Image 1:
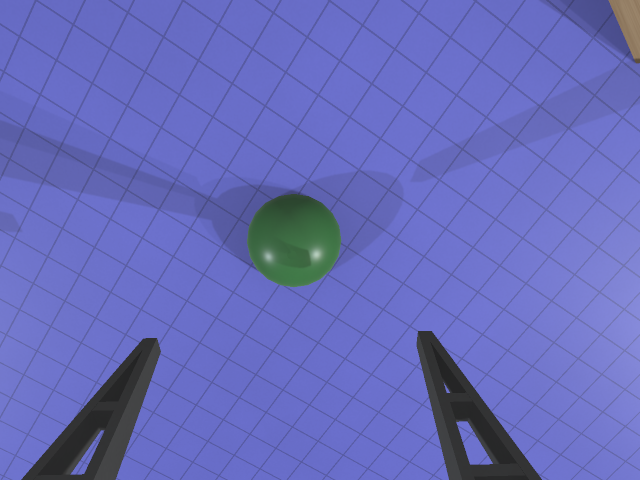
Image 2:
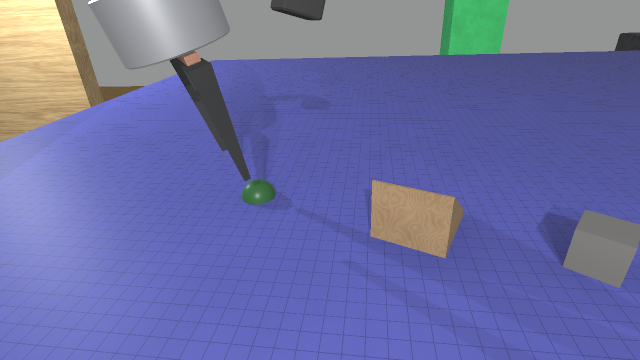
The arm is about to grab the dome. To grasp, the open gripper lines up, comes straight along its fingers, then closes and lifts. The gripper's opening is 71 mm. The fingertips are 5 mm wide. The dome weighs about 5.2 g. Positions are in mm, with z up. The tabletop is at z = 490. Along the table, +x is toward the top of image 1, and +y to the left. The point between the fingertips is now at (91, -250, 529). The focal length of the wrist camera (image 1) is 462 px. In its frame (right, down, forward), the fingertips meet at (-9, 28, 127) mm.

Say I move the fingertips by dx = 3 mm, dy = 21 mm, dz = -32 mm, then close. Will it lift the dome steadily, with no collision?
No.

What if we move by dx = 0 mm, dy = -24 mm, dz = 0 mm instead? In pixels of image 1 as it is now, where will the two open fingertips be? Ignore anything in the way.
(245, 344) and (503, 338)

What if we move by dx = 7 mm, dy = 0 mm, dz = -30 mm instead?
(186, 281) and (400, 276)

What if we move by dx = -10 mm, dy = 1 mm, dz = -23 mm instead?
(182, 336) and (397, 330)

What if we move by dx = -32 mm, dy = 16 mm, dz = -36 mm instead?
(157, 372) and (349, 367)

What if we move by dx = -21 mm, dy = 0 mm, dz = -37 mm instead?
(198, 344) and (392, 339)

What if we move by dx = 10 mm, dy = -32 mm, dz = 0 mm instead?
(272, 312) and (536, 305)

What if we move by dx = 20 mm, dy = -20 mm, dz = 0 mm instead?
(228, 277) and (498, 270)
